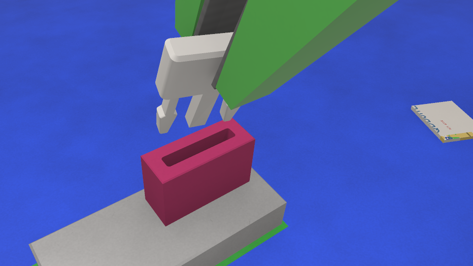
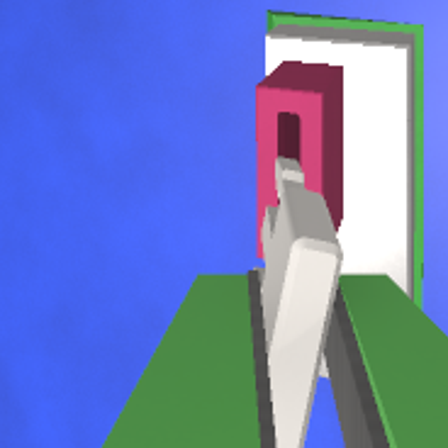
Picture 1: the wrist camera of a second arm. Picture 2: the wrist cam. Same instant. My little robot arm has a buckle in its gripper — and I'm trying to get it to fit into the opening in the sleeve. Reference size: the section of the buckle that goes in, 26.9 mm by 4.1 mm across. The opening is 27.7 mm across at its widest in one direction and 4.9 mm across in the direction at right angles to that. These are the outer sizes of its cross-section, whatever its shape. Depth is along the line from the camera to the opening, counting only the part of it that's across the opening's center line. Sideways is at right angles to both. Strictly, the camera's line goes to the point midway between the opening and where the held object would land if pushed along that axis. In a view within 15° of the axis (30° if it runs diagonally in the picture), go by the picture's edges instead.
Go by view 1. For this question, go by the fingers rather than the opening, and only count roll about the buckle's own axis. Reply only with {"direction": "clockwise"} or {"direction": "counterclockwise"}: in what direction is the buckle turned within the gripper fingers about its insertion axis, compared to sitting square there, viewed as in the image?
{"direction": "clockwise"}
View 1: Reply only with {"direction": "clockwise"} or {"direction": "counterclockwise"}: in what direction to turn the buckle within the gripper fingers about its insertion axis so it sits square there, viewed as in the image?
{"direction": "counterclockwise"}
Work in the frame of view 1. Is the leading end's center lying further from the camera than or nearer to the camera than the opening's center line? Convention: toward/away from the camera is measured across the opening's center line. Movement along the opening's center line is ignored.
nearer
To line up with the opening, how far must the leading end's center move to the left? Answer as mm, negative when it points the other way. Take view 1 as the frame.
-2
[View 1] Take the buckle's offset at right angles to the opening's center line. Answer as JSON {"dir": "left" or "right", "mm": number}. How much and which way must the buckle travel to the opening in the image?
{"dir": "right", "mm": 2}
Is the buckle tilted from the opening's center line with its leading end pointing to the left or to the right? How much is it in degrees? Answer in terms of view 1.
left, 12 degrees
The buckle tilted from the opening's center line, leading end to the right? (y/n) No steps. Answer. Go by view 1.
no
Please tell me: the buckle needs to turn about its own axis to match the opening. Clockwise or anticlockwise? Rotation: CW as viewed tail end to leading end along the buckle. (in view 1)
anticlockwise
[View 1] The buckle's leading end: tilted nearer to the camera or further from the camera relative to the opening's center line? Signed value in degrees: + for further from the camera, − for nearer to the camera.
17
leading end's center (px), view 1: (194, 121)
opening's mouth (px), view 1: (199, 146)
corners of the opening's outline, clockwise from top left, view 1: (160, 158), (228, 127), (236, 135), (168, 167)
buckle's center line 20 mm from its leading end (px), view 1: (210, 84)
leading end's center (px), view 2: (274, 220)
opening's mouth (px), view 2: (288, 177)
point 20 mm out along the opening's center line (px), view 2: (260, 222)
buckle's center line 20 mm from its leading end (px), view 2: (284, 279)
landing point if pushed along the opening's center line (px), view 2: (291, 190)
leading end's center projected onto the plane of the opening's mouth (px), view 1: (194, 150)
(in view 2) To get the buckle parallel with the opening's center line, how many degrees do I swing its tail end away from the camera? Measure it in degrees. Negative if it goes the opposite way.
12
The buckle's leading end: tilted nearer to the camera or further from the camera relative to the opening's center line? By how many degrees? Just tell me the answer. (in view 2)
further, 12 degrees
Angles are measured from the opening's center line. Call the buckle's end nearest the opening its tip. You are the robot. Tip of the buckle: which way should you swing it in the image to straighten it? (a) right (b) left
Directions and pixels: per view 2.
a
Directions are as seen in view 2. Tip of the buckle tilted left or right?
Left
